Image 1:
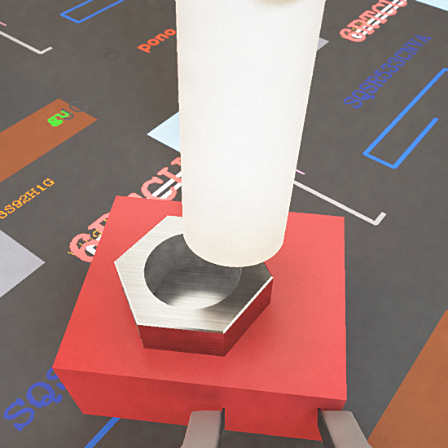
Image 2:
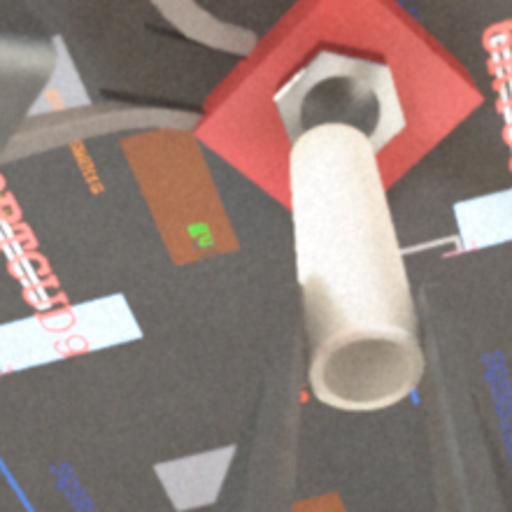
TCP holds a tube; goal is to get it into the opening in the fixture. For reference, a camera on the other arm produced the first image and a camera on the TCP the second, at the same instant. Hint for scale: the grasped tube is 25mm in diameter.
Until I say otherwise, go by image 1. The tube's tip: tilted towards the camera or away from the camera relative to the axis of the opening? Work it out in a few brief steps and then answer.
If it were straight, the tube would be seen about 42° from end-on
It's seen about 49° from end-on
Its back end leans 49 - 42 = 7° away from the camera, so its tip points towards the camera
Final answer: Towards
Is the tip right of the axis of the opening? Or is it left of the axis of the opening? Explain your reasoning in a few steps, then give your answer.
Tip at (233, 231), opening at (192, 268)
Gap along the axis ≈ 9.9 mm
Pushed straight in, it lands at (233, 256)
Its miss has a component of 41.4 px right
Scale that way ≈ 3.82 px/mm
Offset = 41.4 / 3.82 = 10.8 mm
Final answer: Right
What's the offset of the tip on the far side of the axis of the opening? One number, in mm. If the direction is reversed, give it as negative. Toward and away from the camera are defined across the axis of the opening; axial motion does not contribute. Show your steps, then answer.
Image 1: tip at (233, 231), opening at (192, 268)
Image 2: tip at (331, 159), opening at (340, 113)
Let g be the gap along the axis, d the offset away from image 1's camera, and s the offset to the right in image 1
s ≈ 10.8 mm
In image 1 it looks 8.2 mm out along the axis: 0.62 g + 0.78 d - 0.05 s = 8.2
In image 2 it looks -4.1 mm across the axis (right is positive): 0.78 d - 0.62 s = -4.1
Solving: g = 9.9 mm, d = 3.3 mm
Final answer: 3.3
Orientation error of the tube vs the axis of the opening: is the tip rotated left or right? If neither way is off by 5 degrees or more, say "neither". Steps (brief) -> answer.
Tip at (233, 231)
30 mm back along its center line: (241, 118)
If it were straight, that would be at (234, 127)
The difference has a component of 8.6 px right
At about 5.0 px/mm, that's 8.6 / 5.0 = 1.7 mm
Its back end leans asin(1.7 / 30) = 3° that way, so its tip points left
Final answer: neither
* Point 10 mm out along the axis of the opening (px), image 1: (190, 243)
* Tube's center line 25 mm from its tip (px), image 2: (340, 211)
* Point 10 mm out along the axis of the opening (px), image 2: (341, 126)
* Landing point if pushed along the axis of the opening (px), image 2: (330, 145)
